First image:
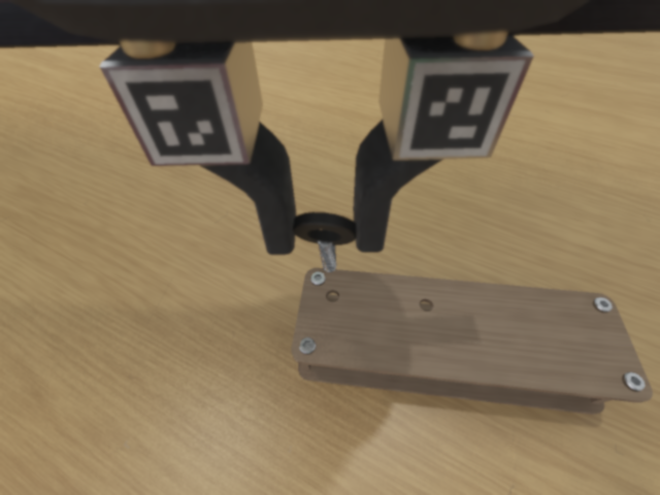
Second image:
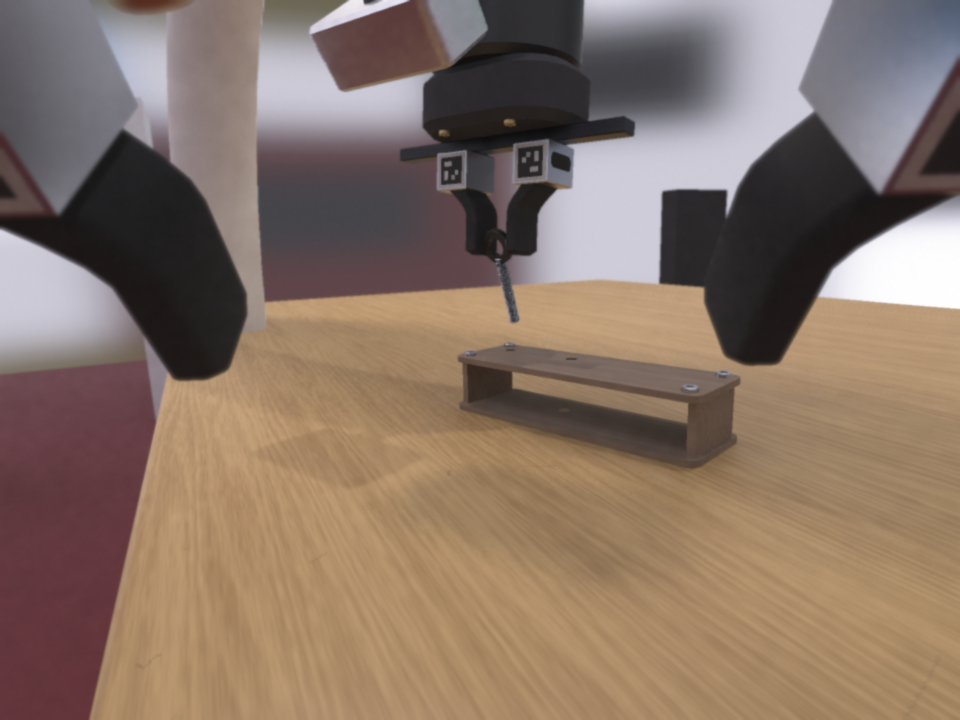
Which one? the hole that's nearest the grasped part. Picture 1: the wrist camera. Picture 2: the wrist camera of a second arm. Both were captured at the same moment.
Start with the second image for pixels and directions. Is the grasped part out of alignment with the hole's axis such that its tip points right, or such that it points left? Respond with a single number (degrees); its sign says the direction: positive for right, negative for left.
11
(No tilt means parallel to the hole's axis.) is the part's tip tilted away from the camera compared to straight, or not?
yes
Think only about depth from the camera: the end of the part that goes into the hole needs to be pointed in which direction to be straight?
Toward the camera
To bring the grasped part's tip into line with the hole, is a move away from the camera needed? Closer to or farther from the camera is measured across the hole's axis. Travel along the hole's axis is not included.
no
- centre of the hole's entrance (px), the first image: (332, 296)
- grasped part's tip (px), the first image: (329, 266)
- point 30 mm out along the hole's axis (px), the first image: (331, 251)
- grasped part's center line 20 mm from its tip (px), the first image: (327, 250)
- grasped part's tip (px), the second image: (515, 321)
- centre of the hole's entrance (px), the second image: (510, 350)
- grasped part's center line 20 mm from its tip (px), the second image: (505, 282)
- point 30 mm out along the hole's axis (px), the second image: (509, 286)
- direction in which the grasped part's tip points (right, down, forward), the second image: [0.23, 0.87, 0.43]
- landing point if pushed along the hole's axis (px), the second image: (515, 348)
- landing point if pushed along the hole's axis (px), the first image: (330, 283)
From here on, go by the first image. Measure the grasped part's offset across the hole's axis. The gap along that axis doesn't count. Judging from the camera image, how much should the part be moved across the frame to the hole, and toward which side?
1 mm toward the right
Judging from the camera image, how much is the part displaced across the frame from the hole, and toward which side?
1 mm toward the left
